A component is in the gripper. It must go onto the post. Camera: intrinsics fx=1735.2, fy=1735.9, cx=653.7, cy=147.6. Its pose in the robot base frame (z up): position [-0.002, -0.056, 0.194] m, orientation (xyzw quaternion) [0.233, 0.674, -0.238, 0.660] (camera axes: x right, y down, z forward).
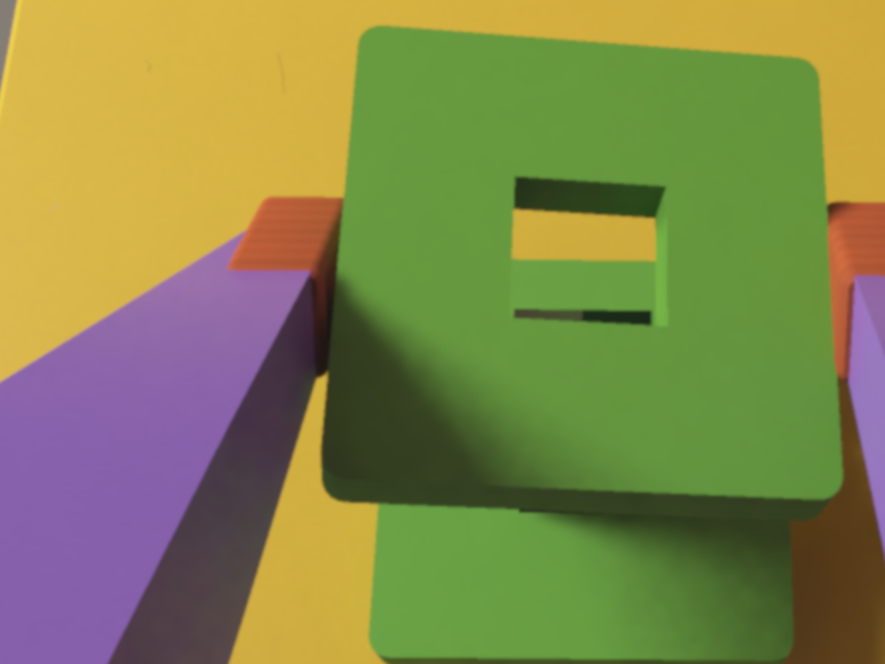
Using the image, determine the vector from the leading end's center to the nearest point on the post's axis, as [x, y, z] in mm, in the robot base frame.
[1.4, 5.6, 0.0]
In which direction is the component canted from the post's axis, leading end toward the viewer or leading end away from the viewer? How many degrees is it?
Toward, 3.3 deg
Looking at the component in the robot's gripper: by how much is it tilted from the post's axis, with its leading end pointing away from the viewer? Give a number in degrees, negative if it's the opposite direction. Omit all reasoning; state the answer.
-3.3
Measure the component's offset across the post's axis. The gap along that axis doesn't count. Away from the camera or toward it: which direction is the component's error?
Away from the camera.
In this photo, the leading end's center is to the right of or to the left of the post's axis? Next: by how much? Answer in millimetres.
Right, 0.4 mm
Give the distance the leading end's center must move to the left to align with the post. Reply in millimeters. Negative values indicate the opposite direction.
+0.4
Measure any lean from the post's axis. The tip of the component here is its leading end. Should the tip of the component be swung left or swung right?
It should be swung right.
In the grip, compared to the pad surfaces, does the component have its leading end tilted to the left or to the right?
Left
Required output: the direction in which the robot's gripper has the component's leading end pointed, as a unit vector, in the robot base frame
[0.98, -0.17, 0.13]
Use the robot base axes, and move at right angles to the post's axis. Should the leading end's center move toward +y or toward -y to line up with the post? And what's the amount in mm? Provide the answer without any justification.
+y, 5.6 mm
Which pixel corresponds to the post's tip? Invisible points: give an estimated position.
(581, 376)
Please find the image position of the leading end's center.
(581, 280)
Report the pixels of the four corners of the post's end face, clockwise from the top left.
(513, 309), (651, 310), (651, 445), (508, 444)
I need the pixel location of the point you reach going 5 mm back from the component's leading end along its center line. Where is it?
(589, 253)
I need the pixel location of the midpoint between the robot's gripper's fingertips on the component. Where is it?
(587, 248)
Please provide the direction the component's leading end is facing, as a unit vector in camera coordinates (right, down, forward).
[-0.15, 0.48, 0.87]
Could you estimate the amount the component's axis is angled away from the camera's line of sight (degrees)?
25.2 deg
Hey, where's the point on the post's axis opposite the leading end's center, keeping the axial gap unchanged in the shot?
(579, 351)
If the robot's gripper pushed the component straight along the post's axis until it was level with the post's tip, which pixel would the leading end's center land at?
(582, 307)
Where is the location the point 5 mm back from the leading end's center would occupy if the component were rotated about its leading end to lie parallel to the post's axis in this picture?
(580, 257)
